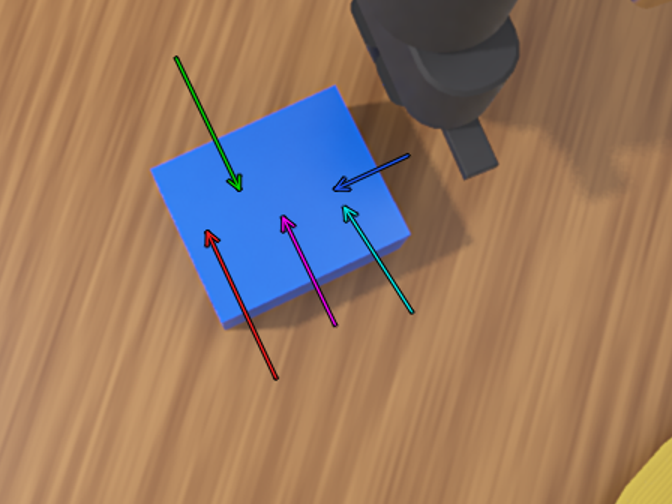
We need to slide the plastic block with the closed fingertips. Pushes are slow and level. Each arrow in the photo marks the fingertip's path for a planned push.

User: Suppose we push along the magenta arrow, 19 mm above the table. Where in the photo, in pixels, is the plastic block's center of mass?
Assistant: (278, 210)

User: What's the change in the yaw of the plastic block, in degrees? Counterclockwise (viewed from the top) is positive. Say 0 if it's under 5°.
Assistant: 0
